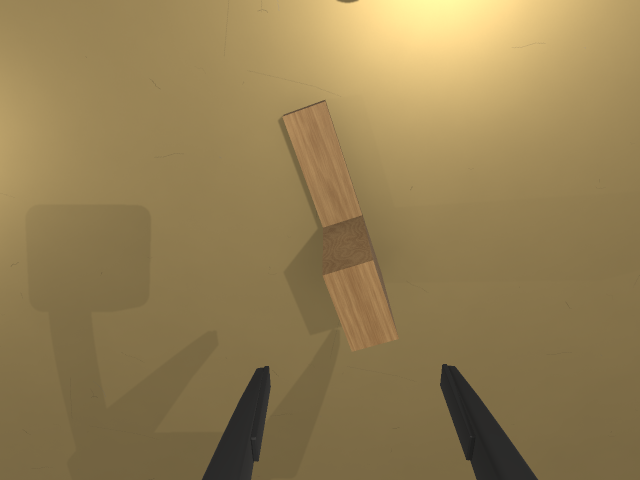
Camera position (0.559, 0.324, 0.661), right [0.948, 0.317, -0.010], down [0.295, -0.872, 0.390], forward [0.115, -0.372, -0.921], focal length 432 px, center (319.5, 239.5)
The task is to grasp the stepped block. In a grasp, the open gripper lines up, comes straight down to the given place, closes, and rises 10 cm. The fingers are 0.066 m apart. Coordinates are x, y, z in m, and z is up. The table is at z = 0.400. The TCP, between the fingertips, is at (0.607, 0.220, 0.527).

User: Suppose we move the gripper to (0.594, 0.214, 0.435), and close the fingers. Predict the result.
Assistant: A finger hits the stepped block on the way in.

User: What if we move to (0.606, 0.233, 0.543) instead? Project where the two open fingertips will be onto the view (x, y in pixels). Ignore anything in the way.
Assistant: (272, 378) and (465, 376)

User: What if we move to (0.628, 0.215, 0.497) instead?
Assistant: (318, 352) and (462, 350)
